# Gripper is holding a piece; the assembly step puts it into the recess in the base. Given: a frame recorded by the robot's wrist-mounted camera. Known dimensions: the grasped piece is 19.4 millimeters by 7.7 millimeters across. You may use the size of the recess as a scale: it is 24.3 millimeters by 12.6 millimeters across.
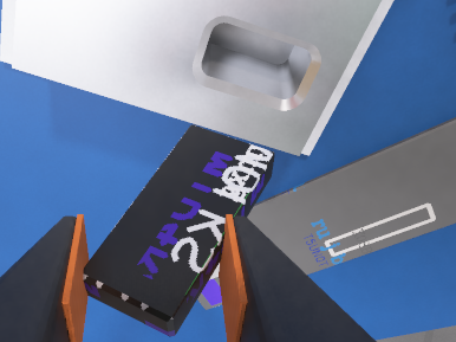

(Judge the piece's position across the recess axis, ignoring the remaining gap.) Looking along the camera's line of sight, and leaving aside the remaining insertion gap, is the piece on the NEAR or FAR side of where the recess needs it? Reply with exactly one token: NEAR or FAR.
FAR

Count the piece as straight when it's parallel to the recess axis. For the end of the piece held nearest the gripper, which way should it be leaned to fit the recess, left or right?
right

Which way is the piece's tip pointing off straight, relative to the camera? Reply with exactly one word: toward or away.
toward

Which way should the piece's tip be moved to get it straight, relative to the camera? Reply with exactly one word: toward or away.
away

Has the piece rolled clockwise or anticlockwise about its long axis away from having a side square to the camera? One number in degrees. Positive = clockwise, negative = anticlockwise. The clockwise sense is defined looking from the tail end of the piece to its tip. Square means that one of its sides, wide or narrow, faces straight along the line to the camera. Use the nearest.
-22

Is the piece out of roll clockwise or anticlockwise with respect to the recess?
anticlockwise

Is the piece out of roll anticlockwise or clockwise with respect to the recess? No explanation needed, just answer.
anticlockwise
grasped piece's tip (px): (232, 148)
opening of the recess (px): (255, 65)
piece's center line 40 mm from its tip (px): (135, 292)
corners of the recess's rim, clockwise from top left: (215, 22), (316, 55), (292, 105), (197, 75)
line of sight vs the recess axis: 20 deg
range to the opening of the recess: 12.9 cm
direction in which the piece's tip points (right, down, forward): [0.51, -0.76, 0.41]
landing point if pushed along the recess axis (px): (232, 104)
